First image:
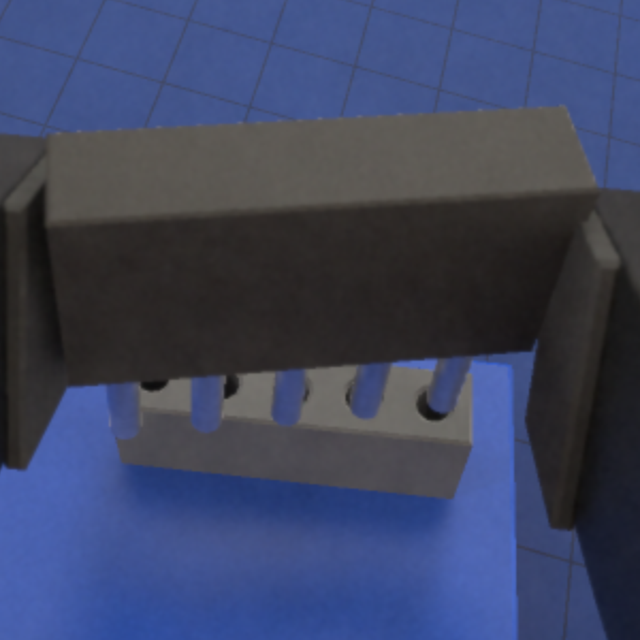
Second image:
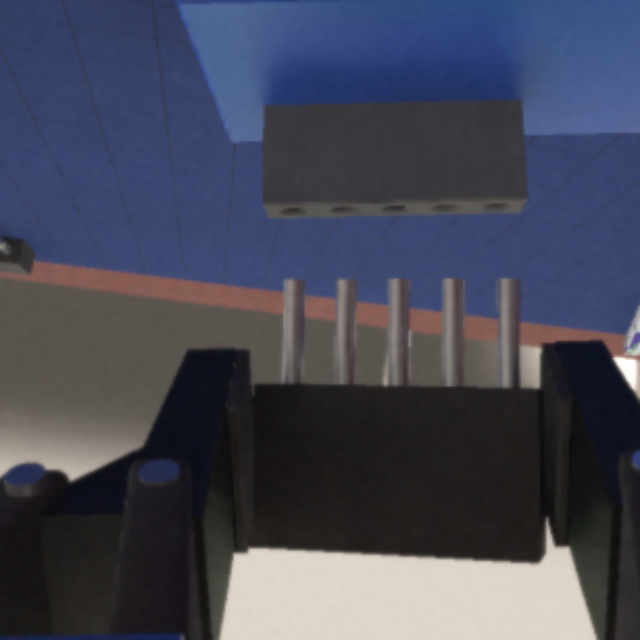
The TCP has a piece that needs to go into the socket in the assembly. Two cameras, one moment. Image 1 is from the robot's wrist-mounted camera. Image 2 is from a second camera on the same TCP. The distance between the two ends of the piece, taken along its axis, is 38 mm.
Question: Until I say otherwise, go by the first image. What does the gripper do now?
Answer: Tilt the piece's back end 3° left and 4° toward the camera, pivoting on its leading end. Roll it 13° clockwise, as seen from its back end. Shift the piece 0.5 mm right and 8.8 mm away from the camera. Then push it straight in.
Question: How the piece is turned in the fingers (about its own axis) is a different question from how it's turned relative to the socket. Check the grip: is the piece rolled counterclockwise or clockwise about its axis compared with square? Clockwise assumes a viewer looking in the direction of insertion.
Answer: Counterclockwise
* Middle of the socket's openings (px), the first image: (292, 389)
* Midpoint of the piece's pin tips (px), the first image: (286, 411)
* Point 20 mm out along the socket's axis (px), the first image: (297, 300)
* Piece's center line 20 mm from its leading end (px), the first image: (302, 298)
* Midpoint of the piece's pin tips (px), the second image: (399, 279)
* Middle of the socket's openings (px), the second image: (395, 209)
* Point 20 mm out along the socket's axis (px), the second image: (398, 336)
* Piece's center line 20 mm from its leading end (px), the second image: (397, 418)
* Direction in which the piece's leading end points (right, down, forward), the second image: [0.02, -0.98, 0.20]
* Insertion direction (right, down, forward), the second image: [-0.02, -0.96, 0.28]
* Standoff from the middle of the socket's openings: 12.9 mm
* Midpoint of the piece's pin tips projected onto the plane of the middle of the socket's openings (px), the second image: (396, 195)
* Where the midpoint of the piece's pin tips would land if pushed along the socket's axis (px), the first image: (283, 462)
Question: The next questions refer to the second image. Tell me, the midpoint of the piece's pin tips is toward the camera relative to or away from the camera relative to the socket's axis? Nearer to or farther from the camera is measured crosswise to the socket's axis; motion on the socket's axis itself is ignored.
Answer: Toward
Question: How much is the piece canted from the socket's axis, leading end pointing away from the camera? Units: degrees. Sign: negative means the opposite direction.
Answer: -4
